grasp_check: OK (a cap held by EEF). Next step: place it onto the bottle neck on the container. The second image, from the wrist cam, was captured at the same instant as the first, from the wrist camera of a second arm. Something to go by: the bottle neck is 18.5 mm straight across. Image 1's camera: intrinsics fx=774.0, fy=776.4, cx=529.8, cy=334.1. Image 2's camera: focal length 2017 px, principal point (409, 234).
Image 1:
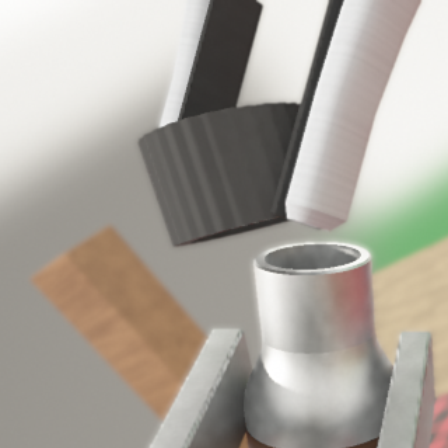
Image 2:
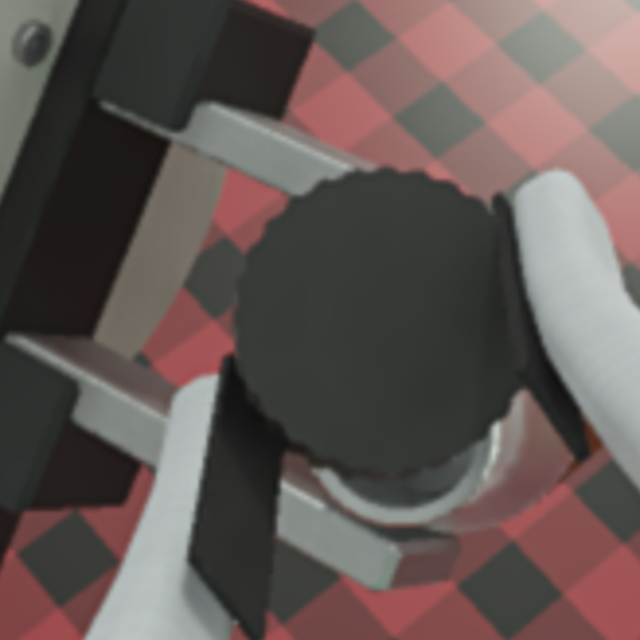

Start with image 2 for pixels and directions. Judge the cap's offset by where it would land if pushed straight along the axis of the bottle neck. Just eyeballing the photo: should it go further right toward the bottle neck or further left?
It should go further right.
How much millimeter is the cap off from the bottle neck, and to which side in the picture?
0.7 mm to the left
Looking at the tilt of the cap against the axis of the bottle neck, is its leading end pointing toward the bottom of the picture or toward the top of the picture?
down
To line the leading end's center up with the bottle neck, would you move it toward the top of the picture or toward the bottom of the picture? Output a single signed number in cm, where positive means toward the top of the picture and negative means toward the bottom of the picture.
-0.81
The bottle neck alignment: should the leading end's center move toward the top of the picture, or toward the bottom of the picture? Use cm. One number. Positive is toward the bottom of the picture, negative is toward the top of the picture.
0.81
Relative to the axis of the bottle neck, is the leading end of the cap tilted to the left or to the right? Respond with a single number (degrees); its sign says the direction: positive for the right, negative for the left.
-17
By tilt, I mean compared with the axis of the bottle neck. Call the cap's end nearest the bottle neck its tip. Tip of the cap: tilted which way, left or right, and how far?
17° to the left
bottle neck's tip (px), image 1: (313, 256)
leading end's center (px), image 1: (257, 226)
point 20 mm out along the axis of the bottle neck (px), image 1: (303, 128)
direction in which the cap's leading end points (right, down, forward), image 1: [0.25, 0.95, 0.17]
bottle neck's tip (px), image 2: (398, 426)
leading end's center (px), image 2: (375, 339)
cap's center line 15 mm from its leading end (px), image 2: (386, 318)
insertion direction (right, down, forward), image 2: [0.22, 0.00, 0.98]
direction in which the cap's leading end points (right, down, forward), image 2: [-0.08, 0.17, 0.98]
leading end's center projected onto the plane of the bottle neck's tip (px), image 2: (390, 336)
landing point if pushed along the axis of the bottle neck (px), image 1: (261, 262)
